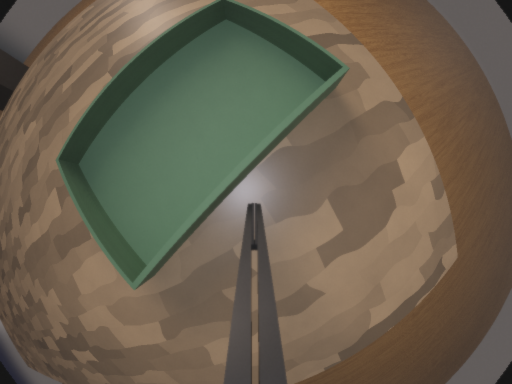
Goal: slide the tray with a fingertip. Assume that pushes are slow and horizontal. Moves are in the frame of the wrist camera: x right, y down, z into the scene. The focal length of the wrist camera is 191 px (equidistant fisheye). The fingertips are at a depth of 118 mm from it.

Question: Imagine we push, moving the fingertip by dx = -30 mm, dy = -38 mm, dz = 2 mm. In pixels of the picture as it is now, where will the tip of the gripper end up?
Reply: (209, 147)

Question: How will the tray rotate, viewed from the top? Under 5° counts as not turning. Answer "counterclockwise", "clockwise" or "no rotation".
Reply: no rotation

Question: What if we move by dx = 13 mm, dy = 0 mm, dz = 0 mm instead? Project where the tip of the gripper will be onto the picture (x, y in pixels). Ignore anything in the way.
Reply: (275, 206)

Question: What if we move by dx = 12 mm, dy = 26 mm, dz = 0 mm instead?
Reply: (273, 246)

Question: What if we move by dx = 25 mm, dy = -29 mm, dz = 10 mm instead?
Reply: (290, 163)

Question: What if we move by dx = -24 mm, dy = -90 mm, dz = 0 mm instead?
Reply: (220, 78)
